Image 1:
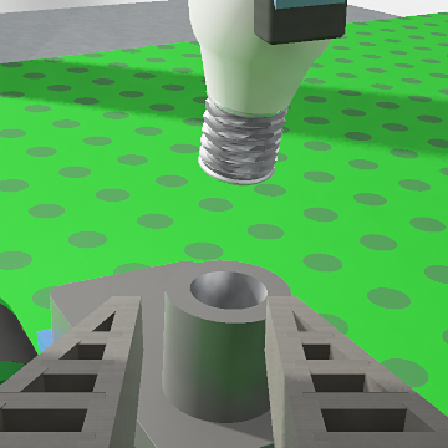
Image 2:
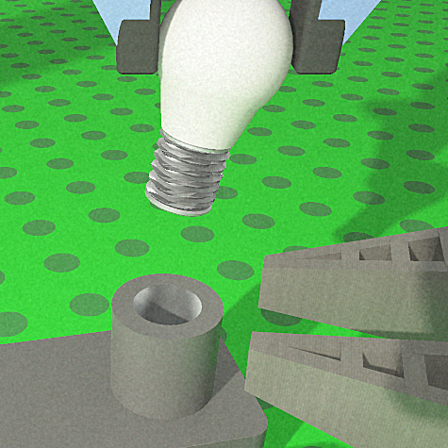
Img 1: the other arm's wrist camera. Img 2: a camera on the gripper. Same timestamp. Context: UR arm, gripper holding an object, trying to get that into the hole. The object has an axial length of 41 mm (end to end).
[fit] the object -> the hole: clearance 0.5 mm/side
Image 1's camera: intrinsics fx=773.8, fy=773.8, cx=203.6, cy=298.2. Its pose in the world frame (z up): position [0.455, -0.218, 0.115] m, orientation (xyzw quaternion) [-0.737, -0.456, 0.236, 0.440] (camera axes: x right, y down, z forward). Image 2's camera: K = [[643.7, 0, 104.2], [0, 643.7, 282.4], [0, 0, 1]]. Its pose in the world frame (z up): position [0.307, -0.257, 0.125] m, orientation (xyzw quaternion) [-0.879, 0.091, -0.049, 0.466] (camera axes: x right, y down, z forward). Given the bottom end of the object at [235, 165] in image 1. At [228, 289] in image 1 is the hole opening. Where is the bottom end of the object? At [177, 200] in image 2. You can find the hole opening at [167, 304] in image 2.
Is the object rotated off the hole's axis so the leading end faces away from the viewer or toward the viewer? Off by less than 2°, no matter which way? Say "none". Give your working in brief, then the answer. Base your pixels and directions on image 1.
If it were straight, the object would be seen about 70° from end-on
It's seen about 59° from end-on
Its top leans 70 - 59 = 11° toward the viewer, so its leading end points away from the viewer
So: Away

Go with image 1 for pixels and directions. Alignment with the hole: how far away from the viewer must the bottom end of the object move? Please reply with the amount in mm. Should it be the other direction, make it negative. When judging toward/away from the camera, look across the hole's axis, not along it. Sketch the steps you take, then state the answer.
Image 1: leading end at [235, 165], hole at [228, 289]
Image 2: leading end at [177, 200], hole at [167, 304]
Let g be the gap along the axis, d the offset away from image 1's camera, and s the offset to the right in image 1
s ≈ -0.4 mm
In image 1 it looks 21.9 mm out along the axis: 0.87 g + 0.49 d = 21.9
In image 2 it looks 0.6 mm across the axis (right is positive): -0.97 d + 0.23 s = 0.6
Solving: g = 25.6 mm, d = -0.7 mm
So: 0.7

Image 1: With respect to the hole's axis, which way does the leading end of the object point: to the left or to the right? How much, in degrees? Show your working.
Leading end at [235, 165]
20 mm back along its center line: [255, 58]
If it were straight, that would be at [244, 49]
The difference has a component of 10.7 px to the right
At about 6.19 px/mm, that's 10.7 / 6.19 = 1.7 mm
Its top leans asin(1.7 / 20) = 5° that way, so its leading end points to the left
So: Left, 5°

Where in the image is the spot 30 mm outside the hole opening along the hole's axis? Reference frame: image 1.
[240, 140]

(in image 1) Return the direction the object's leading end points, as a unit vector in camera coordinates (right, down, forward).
[-0.13, 0.74, 0.66]

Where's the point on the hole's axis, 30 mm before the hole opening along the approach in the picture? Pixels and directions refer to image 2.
[176, 178]

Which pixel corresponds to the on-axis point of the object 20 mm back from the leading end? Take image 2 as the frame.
[207, 101]

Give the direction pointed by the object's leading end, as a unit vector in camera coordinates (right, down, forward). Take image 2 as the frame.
[-0.21, 0.82, 0.54]

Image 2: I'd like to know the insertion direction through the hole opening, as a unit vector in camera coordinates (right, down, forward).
[0.00, 0.83, 0.56]

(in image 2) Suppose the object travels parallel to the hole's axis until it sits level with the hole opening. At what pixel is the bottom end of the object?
[170, 305]

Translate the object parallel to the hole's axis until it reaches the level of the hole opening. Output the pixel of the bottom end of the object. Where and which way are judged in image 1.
[226, 291]

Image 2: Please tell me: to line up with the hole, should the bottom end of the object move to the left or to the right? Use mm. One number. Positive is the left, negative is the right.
0.6

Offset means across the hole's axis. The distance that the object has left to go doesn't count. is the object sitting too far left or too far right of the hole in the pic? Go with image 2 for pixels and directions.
too far right
